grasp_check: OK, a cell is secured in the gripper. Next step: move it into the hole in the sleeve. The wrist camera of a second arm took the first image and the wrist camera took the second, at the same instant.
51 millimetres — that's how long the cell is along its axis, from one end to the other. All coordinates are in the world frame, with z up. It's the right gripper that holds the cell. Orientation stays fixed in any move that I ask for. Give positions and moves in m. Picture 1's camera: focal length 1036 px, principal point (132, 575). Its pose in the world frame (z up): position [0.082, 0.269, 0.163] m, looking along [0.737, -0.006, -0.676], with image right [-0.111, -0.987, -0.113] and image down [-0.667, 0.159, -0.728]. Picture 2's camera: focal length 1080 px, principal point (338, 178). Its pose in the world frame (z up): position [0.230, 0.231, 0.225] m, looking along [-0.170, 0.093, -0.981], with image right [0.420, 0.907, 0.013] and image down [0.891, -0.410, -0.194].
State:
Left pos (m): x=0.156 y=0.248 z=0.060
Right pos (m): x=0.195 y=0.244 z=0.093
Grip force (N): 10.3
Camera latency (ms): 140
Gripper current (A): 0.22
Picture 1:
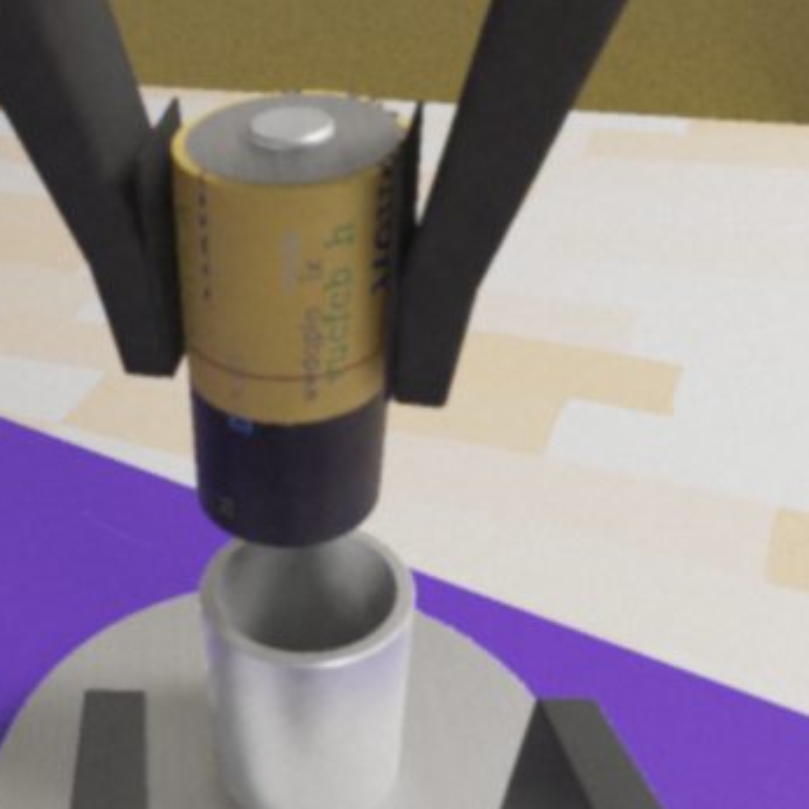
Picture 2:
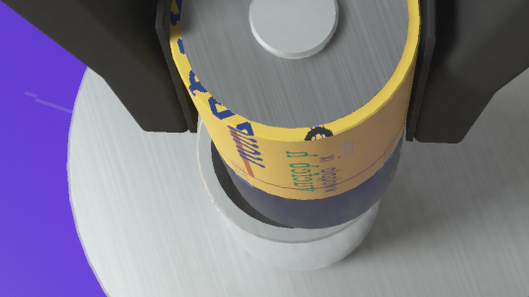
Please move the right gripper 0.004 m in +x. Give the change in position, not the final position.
x=0.004 y=0.000 z=0.000
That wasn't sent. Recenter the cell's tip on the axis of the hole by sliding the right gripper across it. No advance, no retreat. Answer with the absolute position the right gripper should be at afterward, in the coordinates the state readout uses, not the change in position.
x=0.191 y=0.242 z=0.093
